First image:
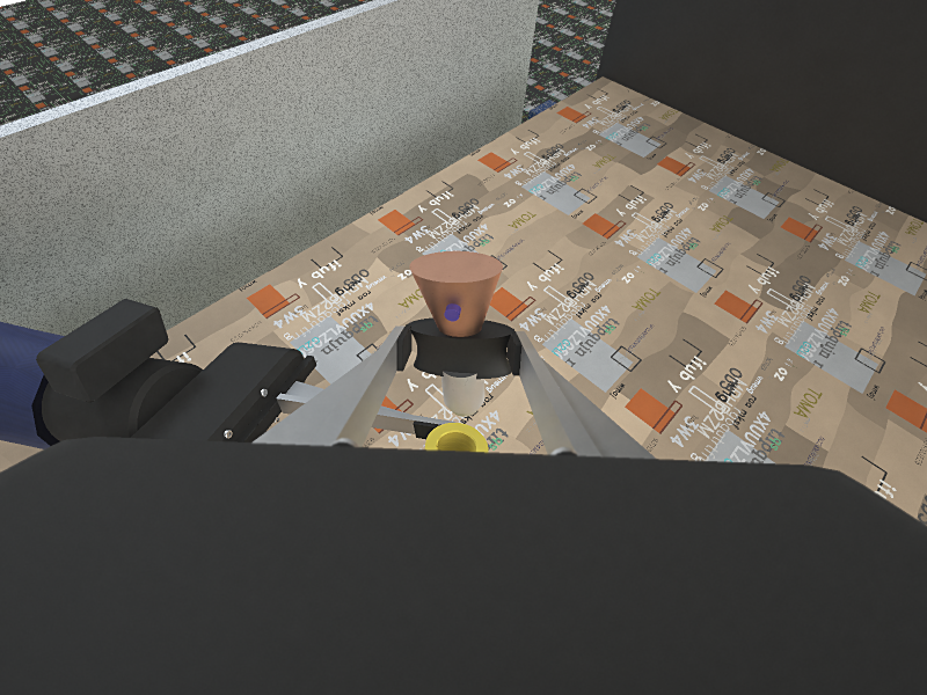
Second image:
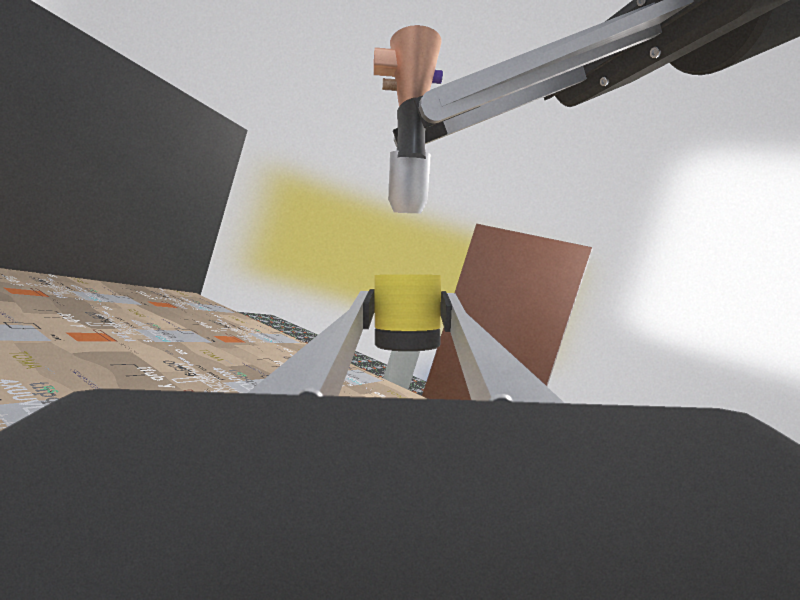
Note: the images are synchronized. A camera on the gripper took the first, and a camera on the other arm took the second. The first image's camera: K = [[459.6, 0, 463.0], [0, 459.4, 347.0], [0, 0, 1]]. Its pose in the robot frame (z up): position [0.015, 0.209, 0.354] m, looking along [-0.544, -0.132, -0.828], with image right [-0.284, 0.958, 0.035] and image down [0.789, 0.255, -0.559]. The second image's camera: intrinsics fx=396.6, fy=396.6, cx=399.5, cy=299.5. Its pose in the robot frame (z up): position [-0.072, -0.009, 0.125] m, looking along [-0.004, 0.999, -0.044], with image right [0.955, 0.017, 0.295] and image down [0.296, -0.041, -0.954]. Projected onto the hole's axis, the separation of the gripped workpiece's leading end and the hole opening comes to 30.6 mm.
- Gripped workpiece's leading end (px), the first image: (464, 406)
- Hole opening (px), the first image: (457, 446)
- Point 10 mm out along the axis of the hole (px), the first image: (459, 434)
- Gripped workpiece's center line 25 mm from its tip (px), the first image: (462, 366)
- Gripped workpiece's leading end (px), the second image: (407, 213)
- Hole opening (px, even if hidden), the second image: (407, 275)
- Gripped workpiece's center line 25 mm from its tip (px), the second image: (409, 159)
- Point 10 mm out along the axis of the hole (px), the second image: (407, 255)
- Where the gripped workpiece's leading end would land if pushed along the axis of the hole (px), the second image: (407, 275)
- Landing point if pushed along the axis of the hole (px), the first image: (457, 446)
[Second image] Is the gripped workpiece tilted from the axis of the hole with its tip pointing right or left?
Left
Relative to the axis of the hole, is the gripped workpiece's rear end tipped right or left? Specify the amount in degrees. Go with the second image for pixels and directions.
2.6° right
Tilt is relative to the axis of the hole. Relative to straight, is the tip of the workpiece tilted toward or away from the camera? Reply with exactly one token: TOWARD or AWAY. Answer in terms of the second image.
AWAY
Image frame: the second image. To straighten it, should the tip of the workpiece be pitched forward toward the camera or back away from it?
The tip should be pitched forward toward the camera.
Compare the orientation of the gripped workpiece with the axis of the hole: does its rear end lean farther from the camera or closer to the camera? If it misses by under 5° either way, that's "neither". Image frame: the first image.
neither
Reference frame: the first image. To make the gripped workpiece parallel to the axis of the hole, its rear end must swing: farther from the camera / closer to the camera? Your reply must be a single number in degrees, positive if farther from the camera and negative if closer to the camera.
1.4
